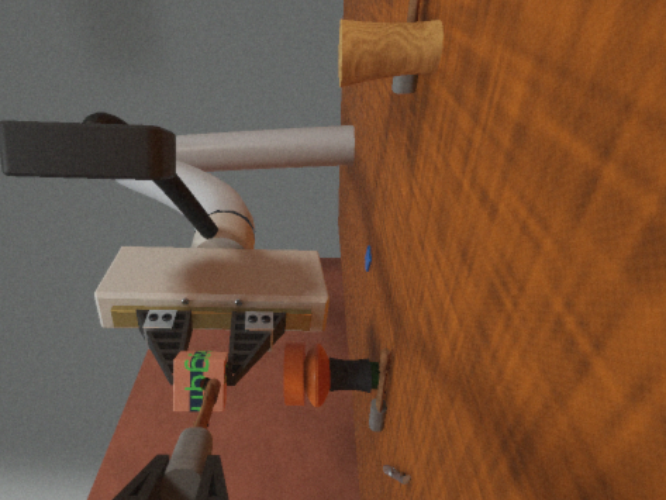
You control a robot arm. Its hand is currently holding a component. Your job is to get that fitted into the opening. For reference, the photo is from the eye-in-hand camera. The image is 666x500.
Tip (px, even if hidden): (214, 384)
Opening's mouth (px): (207, 384)
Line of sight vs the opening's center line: 19 deg
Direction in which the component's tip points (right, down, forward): [-0.02, 0.01, 1.00]
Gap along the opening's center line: 7.5 mm
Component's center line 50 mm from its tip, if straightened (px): (200, 430)
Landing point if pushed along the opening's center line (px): (215, 379)

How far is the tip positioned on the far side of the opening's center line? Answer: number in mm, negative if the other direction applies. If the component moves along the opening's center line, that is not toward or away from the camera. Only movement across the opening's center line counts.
-3.7

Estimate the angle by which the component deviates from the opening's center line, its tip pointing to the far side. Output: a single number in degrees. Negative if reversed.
0

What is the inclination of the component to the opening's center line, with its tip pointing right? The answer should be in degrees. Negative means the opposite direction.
0
